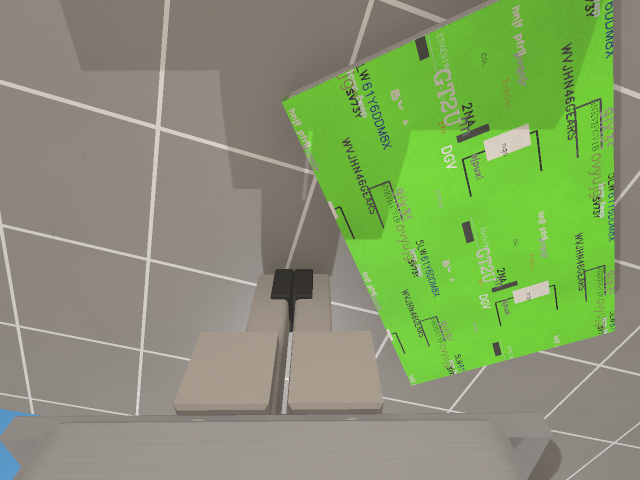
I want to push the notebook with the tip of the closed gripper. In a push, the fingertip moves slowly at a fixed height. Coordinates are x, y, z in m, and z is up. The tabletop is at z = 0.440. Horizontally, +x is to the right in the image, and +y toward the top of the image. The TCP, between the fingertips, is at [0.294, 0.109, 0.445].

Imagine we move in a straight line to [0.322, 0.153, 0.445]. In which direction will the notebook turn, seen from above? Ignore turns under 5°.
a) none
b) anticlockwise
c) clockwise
c

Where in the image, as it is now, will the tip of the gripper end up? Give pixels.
[374, 183]

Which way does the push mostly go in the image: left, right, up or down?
up

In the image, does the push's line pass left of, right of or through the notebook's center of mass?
Left of it
